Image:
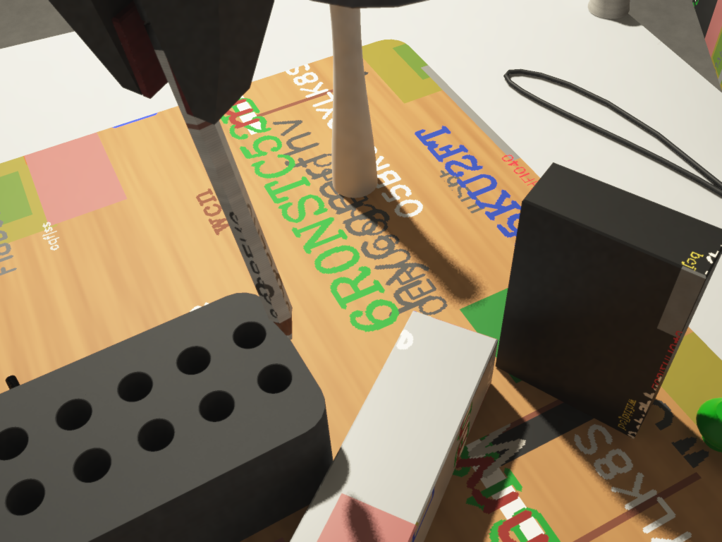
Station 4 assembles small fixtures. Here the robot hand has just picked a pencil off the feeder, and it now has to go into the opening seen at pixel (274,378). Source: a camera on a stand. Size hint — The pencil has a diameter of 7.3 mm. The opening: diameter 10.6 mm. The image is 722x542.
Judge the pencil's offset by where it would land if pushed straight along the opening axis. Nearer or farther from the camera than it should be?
nearer
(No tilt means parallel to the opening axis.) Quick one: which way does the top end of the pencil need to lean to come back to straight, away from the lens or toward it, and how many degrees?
Toward the lens, 9.6°
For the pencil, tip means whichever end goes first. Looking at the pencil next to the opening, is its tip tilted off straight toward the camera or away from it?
Its tip is tilted off toward the camera.
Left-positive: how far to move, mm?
7 mm
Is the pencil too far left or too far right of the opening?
right
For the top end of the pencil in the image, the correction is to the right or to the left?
right
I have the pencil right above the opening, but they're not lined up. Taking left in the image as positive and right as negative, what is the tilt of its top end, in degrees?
8.5°
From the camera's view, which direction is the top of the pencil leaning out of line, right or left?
Left
